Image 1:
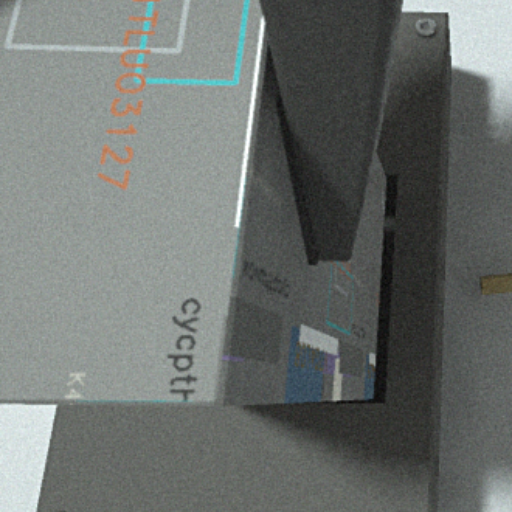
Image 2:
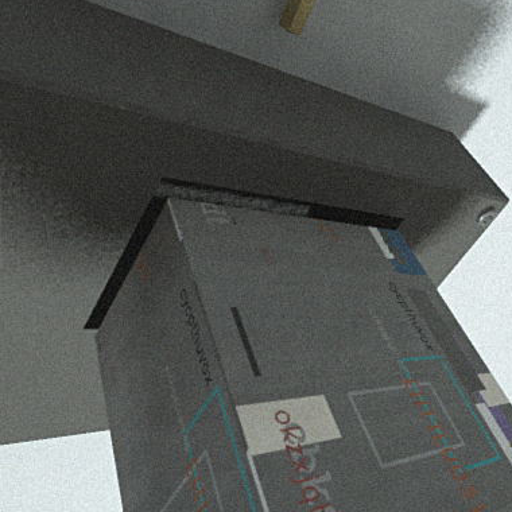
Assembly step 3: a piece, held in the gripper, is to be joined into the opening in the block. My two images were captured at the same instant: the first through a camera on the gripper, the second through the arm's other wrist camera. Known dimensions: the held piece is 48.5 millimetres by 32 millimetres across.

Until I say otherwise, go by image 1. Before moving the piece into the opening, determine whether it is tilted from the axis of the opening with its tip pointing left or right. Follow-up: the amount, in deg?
0 deg
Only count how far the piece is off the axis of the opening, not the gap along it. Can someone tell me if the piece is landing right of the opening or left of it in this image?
It's landing left of it.
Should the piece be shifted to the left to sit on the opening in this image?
No
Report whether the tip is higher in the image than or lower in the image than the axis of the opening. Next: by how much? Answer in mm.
0.3 mm lower
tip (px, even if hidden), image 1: (306,282)
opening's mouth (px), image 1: (313,282)
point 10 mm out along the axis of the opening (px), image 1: (302,273)
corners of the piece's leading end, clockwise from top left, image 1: (247,177), (384,180), (371,396), (220,395)
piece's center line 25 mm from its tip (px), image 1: (273,259)
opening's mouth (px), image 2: (262,267)
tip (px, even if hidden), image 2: (263,276)
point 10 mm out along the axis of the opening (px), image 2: (278,308)
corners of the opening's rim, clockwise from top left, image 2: (162,176), (404,218), (324,324), (82,329)
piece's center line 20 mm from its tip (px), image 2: (299,363)
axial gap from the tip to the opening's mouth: 1.3 mm
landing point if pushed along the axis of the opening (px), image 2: (261,271)
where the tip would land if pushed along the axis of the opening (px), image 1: (308,283)
